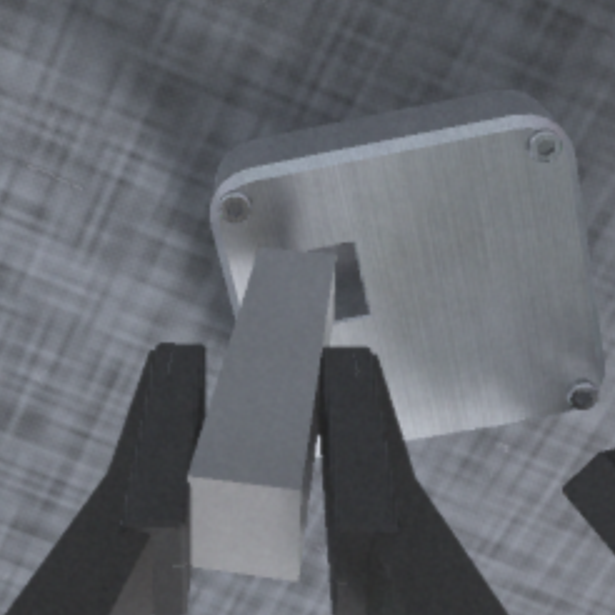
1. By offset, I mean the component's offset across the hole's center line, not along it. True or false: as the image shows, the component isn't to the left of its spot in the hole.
False

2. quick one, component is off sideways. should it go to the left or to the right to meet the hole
to the right

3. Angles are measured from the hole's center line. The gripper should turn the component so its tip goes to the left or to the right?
So the tip goes to the left.

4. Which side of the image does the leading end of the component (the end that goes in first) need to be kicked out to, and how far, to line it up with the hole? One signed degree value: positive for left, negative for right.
8°

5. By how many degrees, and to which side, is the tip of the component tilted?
8° to the right

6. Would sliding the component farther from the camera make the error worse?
No

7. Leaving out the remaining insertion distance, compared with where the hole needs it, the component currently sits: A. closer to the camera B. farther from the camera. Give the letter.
A

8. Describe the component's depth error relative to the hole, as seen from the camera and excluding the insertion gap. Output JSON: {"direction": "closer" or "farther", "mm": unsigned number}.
{"direction": "closer", "mm": 5}

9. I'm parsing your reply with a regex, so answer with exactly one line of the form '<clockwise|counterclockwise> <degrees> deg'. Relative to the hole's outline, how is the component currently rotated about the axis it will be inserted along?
clockwise 13 deg

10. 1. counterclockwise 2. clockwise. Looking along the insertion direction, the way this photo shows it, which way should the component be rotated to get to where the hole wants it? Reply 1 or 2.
1

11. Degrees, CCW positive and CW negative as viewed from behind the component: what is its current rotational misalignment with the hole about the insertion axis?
-13°
